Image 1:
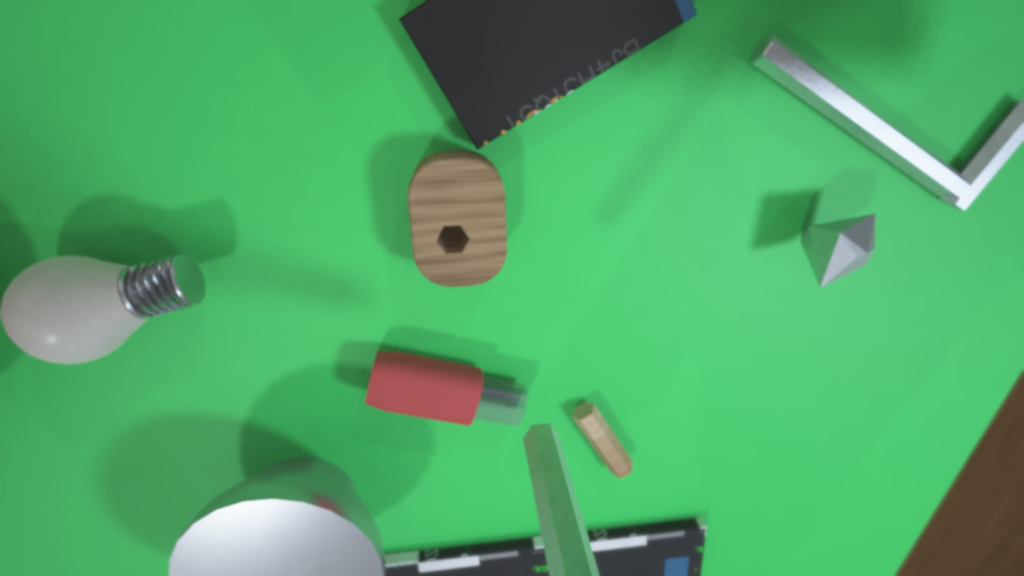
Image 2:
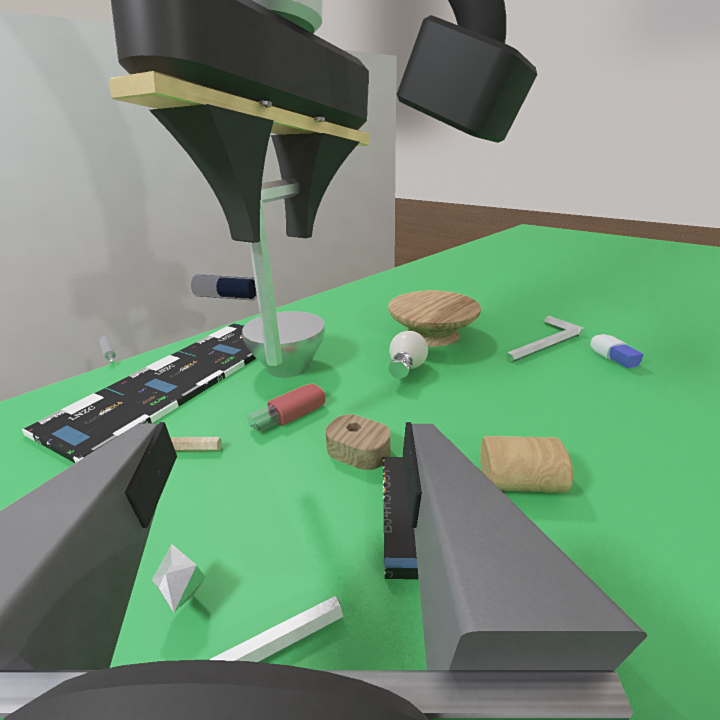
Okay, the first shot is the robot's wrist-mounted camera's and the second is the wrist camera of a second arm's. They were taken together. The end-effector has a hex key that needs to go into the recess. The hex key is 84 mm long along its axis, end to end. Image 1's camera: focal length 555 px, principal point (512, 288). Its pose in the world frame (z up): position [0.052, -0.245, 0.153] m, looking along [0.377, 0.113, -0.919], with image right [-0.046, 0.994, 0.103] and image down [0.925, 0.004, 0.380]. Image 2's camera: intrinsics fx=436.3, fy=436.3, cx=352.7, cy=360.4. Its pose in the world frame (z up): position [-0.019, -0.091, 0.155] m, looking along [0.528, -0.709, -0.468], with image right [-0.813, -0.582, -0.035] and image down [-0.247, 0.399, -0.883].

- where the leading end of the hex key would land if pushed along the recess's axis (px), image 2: (283, 424)
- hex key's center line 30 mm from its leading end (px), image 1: (566, 542)
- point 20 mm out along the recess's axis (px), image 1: (453, 266)
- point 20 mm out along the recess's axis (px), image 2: (352, 395)

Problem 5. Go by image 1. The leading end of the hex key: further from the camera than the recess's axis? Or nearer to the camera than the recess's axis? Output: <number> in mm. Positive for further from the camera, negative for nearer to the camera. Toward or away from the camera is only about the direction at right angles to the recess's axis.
36

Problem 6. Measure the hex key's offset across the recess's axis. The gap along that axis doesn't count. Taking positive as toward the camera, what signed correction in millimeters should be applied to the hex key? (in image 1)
+36 mm
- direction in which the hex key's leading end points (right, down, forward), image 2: [0.04, 0.88, 0.47]
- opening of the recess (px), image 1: (452, 239)
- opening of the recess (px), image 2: (353, 426)

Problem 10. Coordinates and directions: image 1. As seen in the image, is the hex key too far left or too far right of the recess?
Too far right

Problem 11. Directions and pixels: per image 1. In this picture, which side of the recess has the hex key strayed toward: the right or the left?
It has strayed toward the right.
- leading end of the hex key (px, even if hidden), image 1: (540, 435)
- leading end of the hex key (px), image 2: (274, 363)
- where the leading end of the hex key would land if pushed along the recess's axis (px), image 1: (520, 352)
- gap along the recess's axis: 38 mm

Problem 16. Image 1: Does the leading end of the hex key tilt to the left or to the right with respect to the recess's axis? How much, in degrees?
0.0°
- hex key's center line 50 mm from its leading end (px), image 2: (261, 265)

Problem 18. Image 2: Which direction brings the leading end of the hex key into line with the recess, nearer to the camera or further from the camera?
nearer
